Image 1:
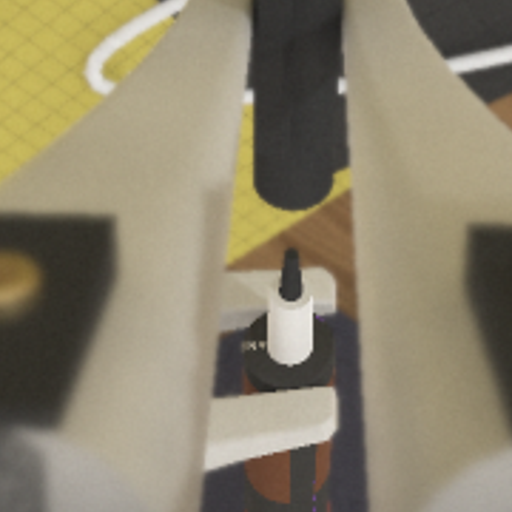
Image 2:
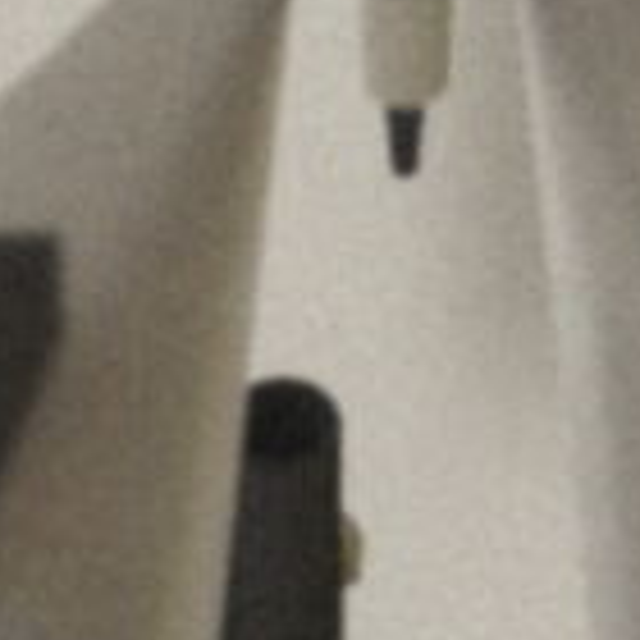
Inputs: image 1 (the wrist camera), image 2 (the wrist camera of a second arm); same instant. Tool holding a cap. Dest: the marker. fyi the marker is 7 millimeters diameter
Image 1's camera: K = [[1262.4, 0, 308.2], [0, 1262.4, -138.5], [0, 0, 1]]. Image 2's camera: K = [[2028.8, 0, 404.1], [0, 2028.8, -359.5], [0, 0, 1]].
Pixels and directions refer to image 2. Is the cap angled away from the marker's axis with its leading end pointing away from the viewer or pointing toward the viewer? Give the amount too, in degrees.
0 degrees
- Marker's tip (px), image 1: (291, 253)
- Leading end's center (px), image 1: (293, 180)
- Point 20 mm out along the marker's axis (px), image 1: (293, 155)
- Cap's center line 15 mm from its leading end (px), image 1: (295, 92)
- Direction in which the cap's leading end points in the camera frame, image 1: [-0.02, 0.82, 0.57]
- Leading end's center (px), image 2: (280, 422)
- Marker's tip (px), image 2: (404, 168)
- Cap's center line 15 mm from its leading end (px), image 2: (284, 549)
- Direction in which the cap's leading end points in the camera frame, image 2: [0.00, -0.88, -0.47]
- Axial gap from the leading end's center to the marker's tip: 26.3 mm
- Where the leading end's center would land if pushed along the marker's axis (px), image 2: (269, 168)
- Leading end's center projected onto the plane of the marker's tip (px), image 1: (290, 314)
